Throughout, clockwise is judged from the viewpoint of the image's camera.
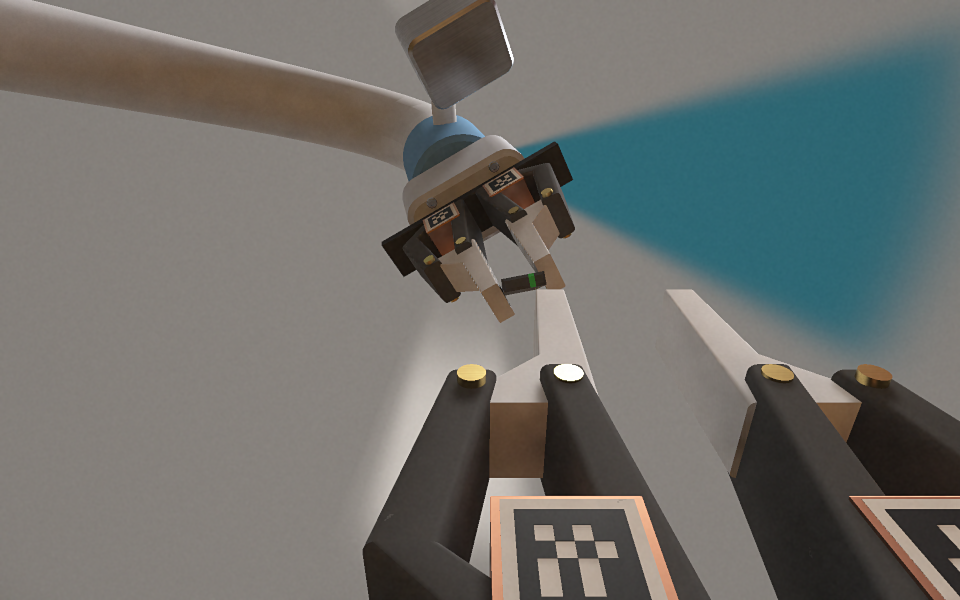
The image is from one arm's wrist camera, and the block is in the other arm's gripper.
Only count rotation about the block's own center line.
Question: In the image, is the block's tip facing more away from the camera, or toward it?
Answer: Toward

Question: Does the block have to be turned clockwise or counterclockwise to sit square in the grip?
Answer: Counterclockwise
